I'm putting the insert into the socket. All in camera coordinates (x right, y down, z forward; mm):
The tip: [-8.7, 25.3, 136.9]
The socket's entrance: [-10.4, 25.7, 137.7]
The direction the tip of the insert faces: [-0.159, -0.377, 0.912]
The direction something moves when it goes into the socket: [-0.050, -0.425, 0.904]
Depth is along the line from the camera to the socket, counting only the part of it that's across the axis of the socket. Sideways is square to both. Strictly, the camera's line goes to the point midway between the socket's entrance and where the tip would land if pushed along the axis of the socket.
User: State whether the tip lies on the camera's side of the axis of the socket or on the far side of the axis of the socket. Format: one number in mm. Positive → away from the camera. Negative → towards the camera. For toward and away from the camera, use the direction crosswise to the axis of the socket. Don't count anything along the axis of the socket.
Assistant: -0.8
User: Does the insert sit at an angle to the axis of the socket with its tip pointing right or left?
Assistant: left
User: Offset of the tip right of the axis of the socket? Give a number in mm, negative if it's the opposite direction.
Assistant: +1.6
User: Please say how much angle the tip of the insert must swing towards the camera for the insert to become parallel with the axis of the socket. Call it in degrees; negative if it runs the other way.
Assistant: +3
